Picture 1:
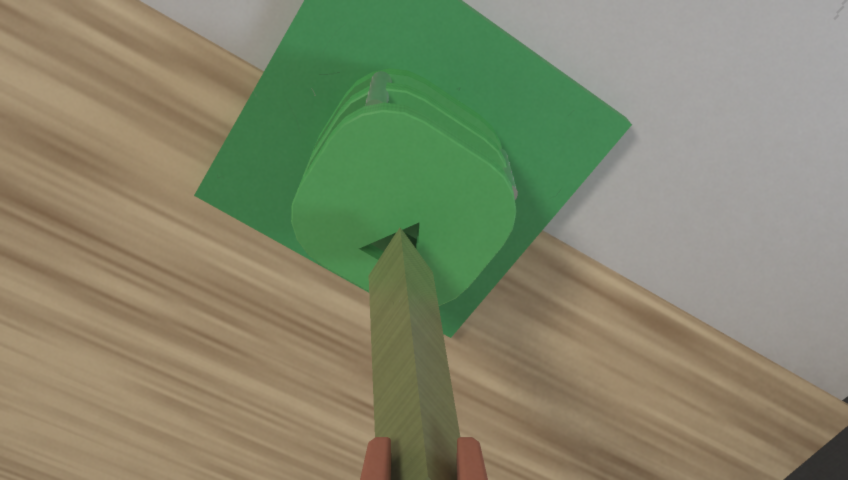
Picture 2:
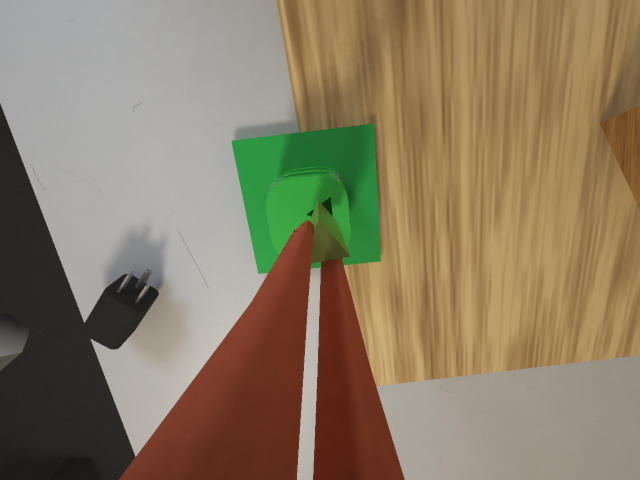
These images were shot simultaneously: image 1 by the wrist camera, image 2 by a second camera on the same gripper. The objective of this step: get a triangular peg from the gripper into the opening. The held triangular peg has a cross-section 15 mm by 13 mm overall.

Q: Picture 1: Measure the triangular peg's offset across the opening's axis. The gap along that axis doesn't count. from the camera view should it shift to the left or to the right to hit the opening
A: to the left
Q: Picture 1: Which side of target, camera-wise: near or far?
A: Near.
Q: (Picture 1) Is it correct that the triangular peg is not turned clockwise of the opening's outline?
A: Yes
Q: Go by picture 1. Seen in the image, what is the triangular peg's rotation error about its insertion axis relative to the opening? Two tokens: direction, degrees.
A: anticlockwise 33.9
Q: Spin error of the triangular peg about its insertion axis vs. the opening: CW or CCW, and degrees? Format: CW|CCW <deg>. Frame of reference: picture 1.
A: CCW 33.9
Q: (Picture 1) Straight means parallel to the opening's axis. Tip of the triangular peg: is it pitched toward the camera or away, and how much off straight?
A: Toward, 5.3°
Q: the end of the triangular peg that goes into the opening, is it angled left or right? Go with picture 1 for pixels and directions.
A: left
